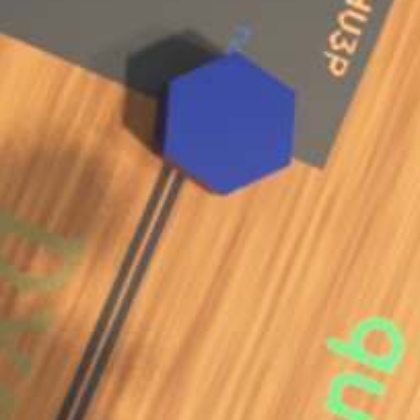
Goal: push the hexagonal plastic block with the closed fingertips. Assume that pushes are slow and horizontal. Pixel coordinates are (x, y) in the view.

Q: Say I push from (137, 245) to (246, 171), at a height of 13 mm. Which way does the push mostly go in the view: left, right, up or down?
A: right

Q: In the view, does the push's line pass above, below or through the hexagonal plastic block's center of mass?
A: Below it

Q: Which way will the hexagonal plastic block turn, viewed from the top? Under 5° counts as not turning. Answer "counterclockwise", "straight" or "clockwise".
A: counterclockwise
